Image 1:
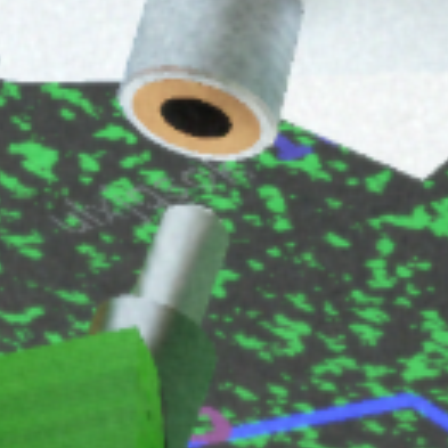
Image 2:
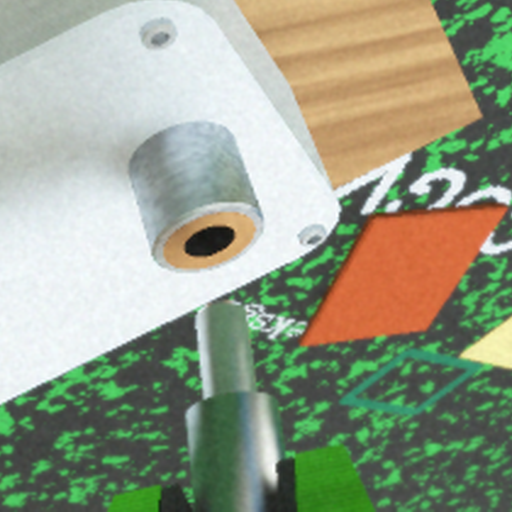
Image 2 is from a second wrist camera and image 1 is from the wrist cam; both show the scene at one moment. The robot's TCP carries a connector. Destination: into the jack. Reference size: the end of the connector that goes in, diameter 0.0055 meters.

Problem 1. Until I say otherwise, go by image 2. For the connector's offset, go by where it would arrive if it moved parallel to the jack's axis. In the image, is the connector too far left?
Yes
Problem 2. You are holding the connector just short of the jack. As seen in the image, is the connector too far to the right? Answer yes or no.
No
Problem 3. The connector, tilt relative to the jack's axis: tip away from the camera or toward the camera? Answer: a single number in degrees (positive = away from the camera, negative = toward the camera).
-3
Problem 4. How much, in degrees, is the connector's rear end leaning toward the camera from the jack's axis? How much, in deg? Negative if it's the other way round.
-3
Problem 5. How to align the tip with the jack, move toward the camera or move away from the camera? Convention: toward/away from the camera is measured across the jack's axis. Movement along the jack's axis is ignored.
away
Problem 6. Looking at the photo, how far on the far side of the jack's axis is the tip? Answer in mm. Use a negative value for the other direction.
-3
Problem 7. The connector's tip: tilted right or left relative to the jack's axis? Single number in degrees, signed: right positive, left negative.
10
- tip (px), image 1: [199, 221]
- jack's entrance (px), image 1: [195, 117]
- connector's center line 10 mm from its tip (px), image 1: [158, 329]
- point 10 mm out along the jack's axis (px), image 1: [167, 227]
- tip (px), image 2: [220, 307]
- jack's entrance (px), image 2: [209, 241]
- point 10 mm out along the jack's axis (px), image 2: [234, 318]
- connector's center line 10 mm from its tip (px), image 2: [231, 400]
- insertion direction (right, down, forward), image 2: [-0.29, -0.67, 0.68]
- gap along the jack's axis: 10 mm
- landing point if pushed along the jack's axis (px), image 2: [196, 232]
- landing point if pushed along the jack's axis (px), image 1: [225, 114]
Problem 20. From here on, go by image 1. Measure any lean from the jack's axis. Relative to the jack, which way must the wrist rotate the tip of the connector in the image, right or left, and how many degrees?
Left, 6 degrees
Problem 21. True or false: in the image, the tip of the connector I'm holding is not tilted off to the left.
True
